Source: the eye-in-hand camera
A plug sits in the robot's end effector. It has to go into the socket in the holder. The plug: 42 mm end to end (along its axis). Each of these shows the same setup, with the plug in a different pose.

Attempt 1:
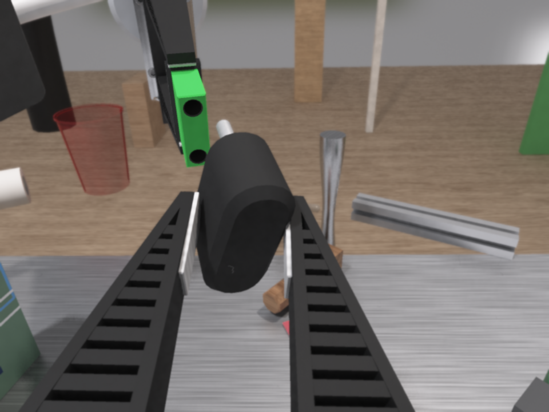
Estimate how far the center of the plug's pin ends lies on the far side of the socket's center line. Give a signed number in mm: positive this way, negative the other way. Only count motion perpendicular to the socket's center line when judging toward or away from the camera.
1.0

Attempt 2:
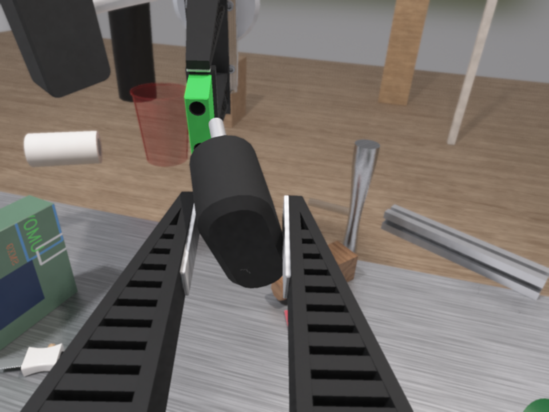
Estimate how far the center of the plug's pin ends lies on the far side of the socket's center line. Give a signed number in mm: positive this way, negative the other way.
-16.8

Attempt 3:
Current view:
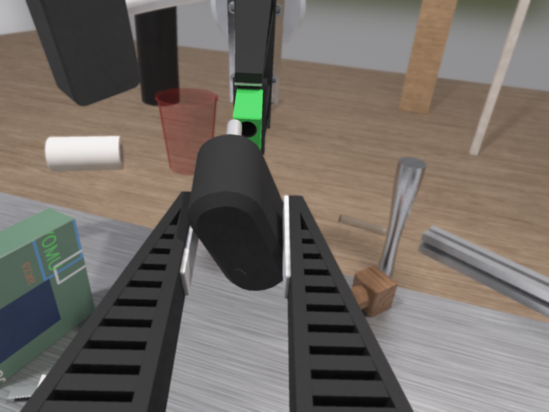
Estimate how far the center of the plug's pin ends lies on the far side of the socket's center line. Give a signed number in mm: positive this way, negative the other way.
-5.3

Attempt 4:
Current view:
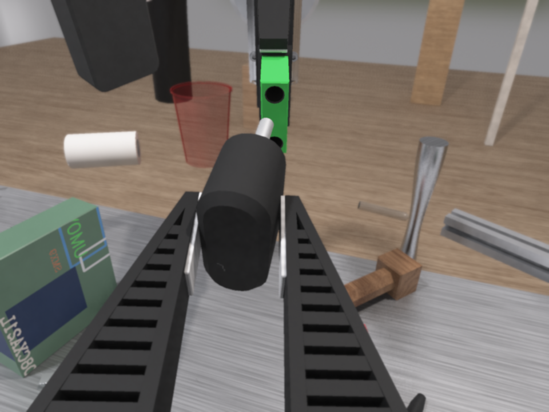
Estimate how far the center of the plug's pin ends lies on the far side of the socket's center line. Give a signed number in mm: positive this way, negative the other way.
2.9
